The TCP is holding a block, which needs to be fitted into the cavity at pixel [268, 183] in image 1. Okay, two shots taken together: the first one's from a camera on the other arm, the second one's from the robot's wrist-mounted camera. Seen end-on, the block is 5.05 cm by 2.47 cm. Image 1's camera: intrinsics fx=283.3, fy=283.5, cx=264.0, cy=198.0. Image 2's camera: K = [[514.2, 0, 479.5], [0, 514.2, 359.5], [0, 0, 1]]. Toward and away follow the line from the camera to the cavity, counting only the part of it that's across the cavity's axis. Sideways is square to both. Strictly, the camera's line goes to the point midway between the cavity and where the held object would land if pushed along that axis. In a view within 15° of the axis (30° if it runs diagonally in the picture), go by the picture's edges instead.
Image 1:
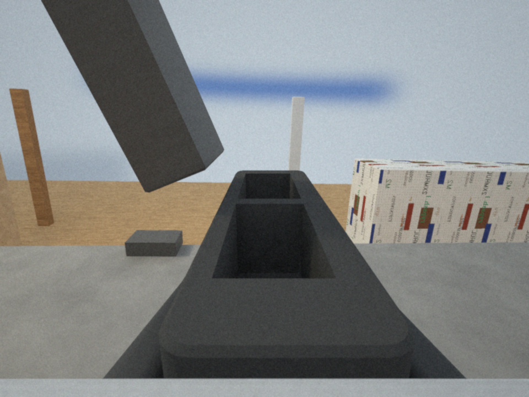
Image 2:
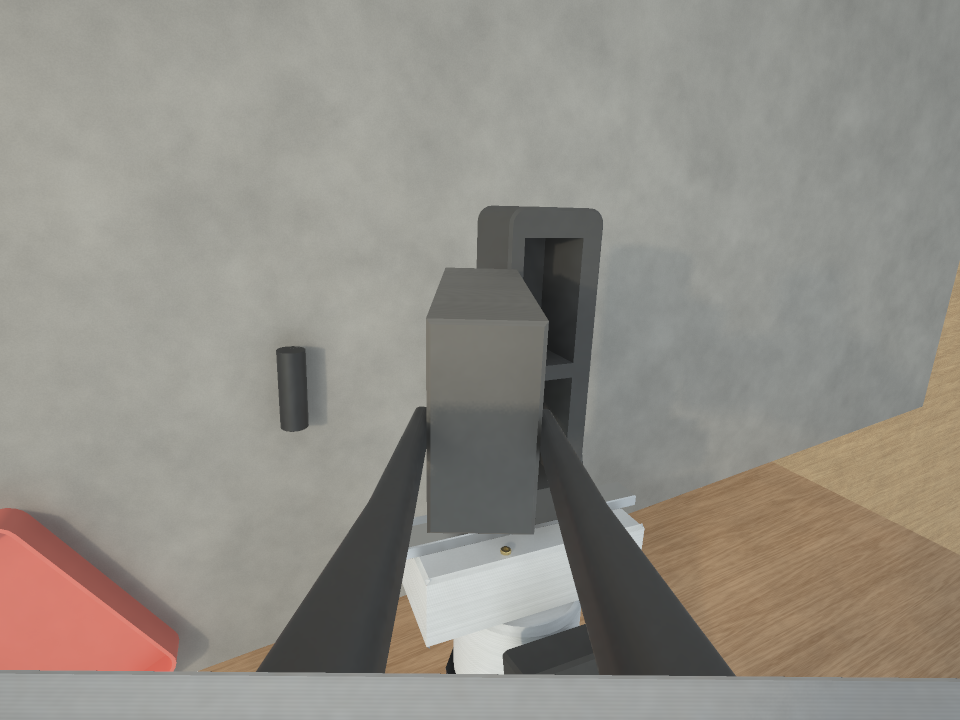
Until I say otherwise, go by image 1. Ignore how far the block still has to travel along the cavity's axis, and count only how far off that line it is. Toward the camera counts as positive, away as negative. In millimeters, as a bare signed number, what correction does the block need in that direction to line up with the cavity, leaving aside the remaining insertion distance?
-5.0

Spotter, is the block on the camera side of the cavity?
Yes

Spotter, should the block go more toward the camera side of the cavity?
No

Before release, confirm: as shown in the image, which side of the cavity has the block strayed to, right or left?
Left

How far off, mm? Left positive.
35.2 mm

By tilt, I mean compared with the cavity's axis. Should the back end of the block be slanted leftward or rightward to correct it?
It should be slanted rightward.
